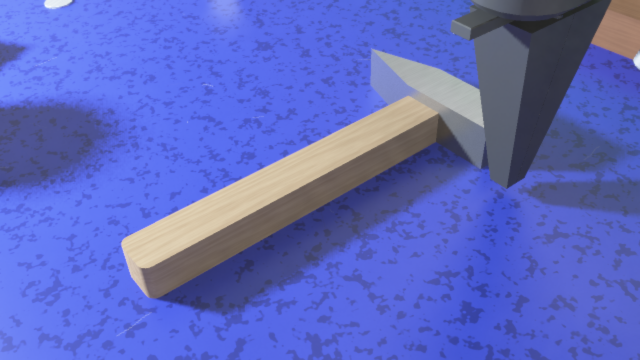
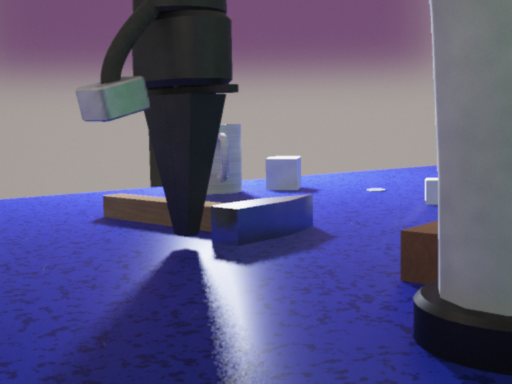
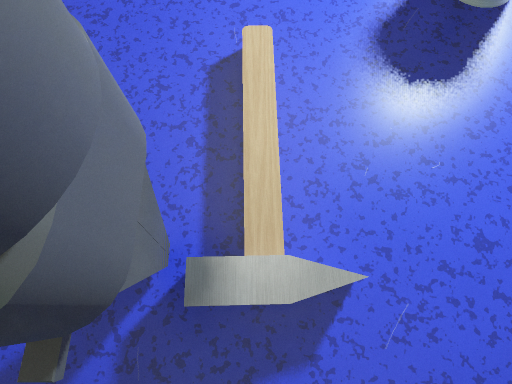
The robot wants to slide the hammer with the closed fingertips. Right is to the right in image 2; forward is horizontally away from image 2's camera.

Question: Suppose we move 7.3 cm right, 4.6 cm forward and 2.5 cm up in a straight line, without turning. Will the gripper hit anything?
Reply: Yes.
